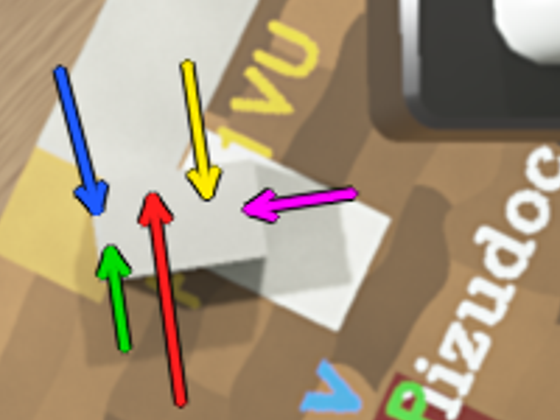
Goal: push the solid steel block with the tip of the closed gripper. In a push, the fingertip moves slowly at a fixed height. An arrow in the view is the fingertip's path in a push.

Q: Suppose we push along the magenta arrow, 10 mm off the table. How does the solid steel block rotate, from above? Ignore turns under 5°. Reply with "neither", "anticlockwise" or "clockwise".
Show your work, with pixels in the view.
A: The push goes from (351, 193) to (249, 209).
In the view, it goes mostly left.
The center of mass is at (178, 219).
The push's line passes through the center of mass.
Pushing left, through the center of mass, slides it with almost no turn.
Answer: neither
